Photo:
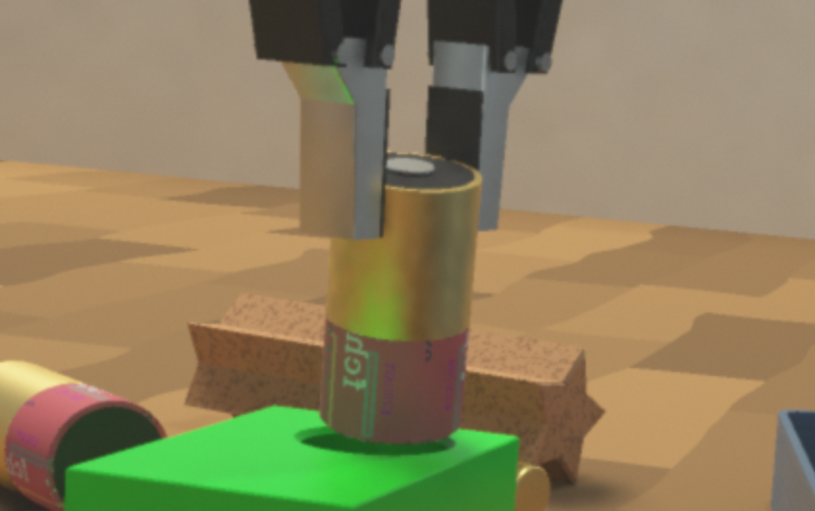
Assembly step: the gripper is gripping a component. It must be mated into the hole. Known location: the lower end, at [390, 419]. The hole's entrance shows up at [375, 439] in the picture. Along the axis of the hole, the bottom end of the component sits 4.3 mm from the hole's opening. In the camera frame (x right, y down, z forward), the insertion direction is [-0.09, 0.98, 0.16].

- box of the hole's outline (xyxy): [300, 426, 449, 454]
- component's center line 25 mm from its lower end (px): [398, 319]
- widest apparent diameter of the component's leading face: 142 px
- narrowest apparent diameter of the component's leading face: 50 px
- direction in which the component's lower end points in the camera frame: [-0.14, 0.93, 0.33]
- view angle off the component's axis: 69 degrees
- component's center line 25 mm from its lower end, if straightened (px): [396, 314]
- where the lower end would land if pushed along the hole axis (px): [389, 437]

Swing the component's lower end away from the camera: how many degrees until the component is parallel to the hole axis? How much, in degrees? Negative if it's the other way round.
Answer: -11

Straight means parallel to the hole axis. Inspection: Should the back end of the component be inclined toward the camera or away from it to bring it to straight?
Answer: The back end should be inclined 11° away from the camera.

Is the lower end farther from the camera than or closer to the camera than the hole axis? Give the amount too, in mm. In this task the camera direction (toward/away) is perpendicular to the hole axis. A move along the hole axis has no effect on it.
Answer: Hard to tell from this view: probably between 1 mm farther and 11 mm farther. I'd look again from closer, or from another side.

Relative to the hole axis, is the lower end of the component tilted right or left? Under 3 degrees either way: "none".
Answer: none
